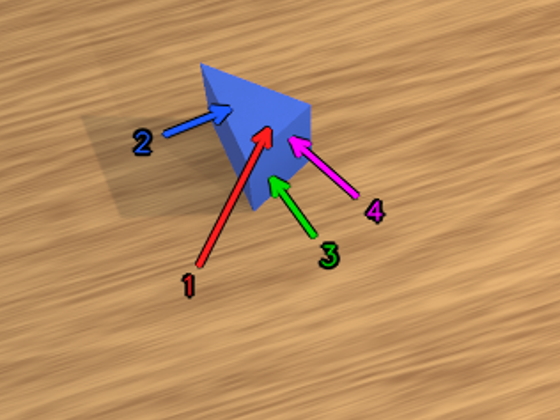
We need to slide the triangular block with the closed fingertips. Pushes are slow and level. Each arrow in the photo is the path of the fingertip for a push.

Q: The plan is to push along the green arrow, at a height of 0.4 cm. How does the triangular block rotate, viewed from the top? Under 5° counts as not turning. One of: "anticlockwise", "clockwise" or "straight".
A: straight
